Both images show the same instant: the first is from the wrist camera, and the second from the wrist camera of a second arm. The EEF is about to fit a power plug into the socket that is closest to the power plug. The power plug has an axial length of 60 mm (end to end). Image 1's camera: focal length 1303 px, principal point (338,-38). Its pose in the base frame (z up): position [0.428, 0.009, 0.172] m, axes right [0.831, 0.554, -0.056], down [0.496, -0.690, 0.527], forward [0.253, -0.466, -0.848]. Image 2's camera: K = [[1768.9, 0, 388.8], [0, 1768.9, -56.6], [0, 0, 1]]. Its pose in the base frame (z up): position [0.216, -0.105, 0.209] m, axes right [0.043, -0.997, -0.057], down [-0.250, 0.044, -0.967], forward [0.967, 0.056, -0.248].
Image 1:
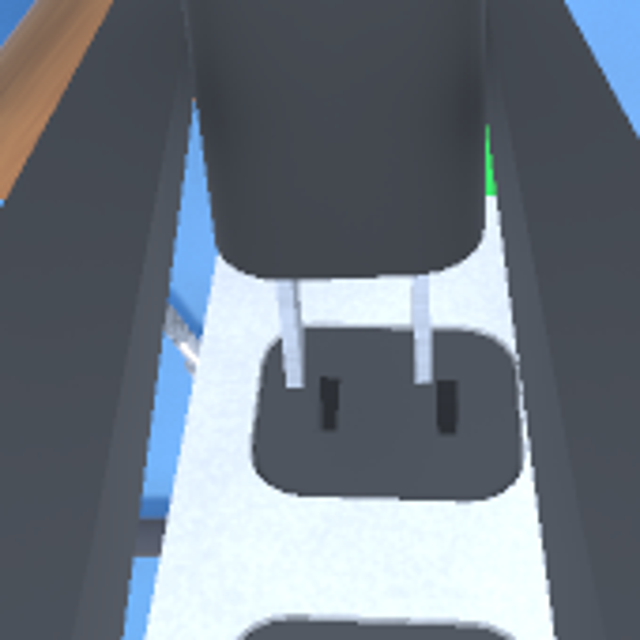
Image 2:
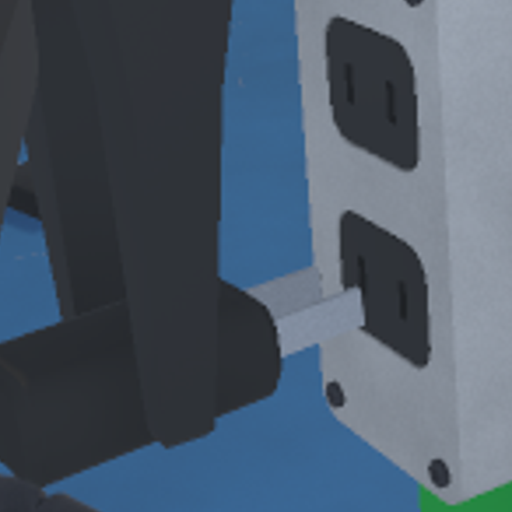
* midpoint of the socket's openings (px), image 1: (387,405)
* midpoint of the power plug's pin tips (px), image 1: (359,363)
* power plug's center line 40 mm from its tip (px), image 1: (337,29)
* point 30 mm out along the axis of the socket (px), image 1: (385,190)
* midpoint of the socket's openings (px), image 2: (382,287)
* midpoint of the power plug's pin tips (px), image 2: (340,294)
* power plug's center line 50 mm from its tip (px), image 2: (60,398)
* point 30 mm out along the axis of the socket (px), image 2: (224,340)
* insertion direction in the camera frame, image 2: [0.84, -0.18, 0.51]
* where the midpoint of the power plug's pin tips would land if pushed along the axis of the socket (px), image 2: (390,277)
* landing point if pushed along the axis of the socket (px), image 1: (360,427)
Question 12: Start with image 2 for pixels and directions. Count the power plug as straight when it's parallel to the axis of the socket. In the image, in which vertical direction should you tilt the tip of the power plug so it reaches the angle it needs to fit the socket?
Down
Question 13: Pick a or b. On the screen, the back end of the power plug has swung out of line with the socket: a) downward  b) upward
a
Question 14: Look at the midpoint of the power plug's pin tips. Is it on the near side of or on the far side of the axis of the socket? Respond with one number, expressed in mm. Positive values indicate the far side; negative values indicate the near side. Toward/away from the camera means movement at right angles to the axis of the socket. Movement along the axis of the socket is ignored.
-3.8
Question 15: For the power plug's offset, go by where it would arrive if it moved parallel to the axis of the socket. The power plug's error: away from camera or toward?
Toward the camera.
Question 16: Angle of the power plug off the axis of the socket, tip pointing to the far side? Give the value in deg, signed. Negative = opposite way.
1
